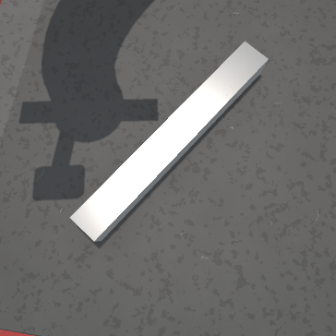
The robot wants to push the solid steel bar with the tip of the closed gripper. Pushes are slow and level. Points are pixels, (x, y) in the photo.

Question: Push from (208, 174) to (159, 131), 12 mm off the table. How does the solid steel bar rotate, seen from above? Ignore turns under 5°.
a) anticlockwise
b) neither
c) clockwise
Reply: c
